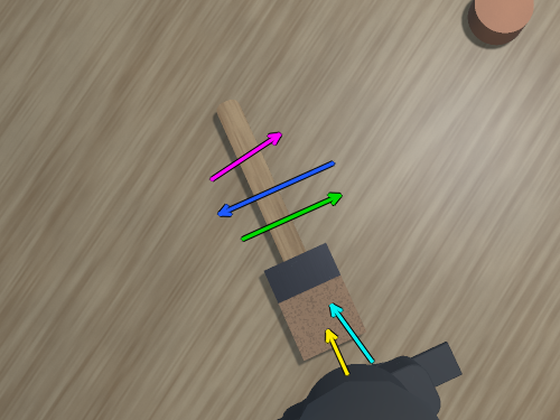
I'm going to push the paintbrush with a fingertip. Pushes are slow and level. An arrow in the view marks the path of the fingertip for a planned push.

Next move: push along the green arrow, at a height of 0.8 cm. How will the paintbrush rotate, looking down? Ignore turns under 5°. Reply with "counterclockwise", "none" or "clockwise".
clockwise
